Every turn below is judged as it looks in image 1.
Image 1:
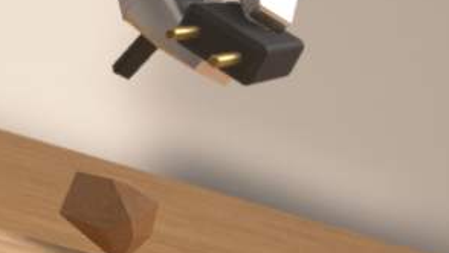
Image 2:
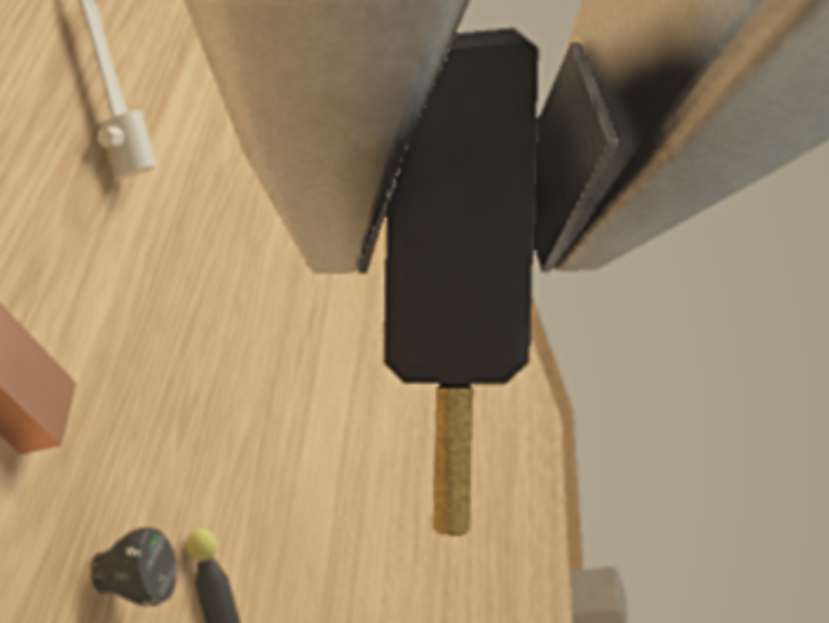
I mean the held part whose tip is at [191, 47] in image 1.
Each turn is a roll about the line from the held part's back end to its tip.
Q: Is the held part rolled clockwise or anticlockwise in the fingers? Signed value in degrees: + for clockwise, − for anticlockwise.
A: -19
